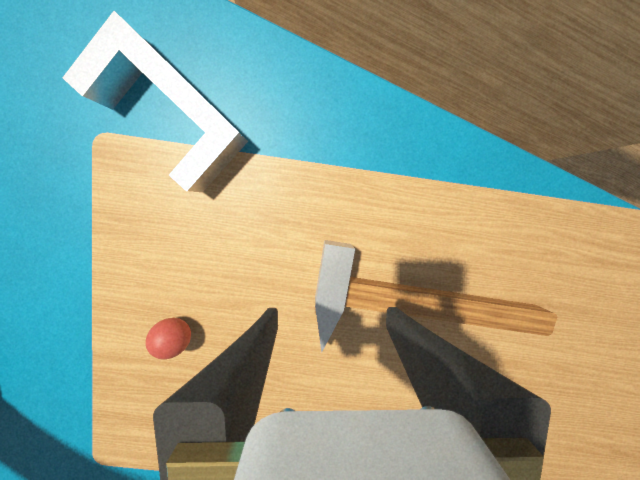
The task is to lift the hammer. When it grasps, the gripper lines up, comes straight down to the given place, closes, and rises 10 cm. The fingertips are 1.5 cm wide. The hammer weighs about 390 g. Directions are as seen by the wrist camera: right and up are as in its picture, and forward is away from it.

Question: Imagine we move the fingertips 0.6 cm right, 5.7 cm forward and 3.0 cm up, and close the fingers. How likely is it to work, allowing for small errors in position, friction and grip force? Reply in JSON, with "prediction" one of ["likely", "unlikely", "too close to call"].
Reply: {"prediction": "likely"}
